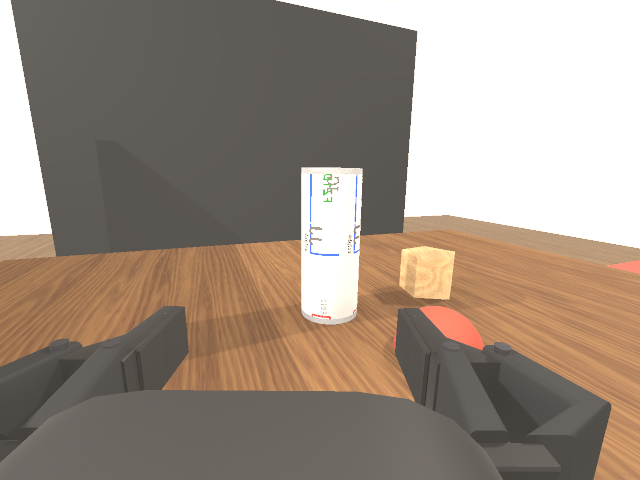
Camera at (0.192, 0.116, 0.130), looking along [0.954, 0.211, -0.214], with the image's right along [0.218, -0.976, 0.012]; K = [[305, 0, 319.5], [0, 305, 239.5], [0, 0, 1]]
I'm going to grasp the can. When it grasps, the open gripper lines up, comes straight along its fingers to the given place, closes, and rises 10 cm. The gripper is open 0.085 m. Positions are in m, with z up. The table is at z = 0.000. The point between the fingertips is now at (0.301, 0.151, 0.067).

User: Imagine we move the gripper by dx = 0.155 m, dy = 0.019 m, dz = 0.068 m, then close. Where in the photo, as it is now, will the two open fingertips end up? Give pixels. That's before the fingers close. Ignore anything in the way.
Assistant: (276, 166) and (375, 168)

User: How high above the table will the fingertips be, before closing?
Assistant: 0.135 m

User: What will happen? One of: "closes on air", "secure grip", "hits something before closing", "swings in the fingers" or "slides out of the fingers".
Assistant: secure grip

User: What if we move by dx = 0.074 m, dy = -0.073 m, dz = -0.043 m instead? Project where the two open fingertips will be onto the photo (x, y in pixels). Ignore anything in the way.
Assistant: (372, 348) and (509, 350)

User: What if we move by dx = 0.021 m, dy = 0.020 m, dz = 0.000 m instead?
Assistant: (179, 303) and (354, 305)
